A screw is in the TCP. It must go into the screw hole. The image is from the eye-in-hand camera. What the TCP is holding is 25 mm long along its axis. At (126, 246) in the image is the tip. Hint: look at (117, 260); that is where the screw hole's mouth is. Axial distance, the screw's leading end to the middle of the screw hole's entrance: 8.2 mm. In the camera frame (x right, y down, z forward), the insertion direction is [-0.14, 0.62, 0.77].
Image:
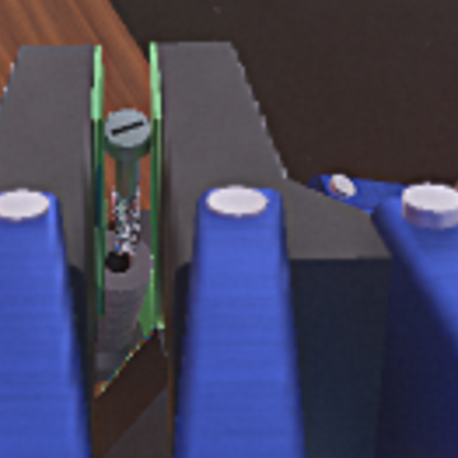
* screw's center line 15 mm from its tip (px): (126, 178)
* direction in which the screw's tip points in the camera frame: [0.01, 0.59, 0.81]
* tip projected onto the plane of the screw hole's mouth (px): (116, 281)

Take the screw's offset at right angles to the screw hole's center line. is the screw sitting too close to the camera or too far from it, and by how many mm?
too close to the camera, 3.3 mm

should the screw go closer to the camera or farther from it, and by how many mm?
farther from the camera, 3.3 mm

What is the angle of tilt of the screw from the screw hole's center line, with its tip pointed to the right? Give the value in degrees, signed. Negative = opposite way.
7

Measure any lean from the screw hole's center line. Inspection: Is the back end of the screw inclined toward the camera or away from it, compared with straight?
The back end is inclined 5° toward the camera.

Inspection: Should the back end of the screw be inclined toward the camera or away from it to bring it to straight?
The back end should be inclined 5° away from the camera.
